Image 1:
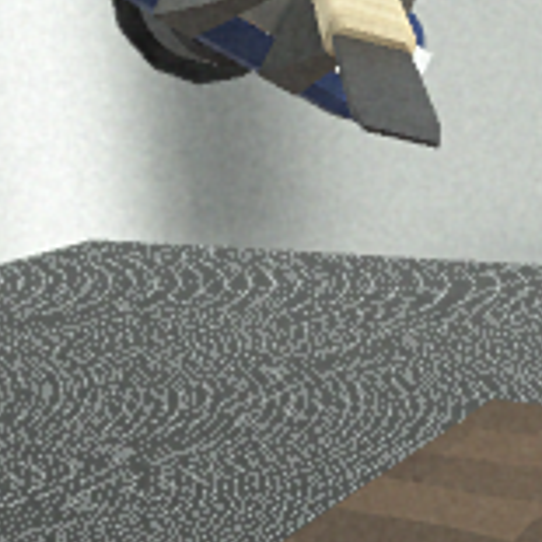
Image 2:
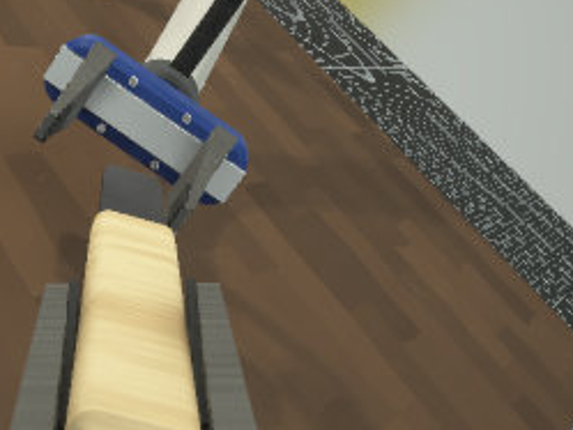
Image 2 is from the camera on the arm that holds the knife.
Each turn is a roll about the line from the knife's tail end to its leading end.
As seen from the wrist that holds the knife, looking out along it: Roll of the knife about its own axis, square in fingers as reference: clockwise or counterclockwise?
Clockwise
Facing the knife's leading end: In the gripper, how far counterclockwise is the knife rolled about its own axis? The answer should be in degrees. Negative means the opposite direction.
16.4
